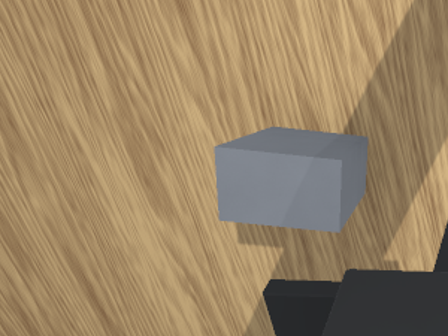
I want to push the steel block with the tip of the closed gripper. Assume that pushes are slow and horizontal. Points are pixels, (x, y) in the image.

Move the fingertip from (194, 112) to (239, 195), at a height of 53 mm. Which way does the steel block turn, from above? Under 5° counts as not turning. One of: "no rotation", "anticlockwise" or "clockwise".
anticlockwise
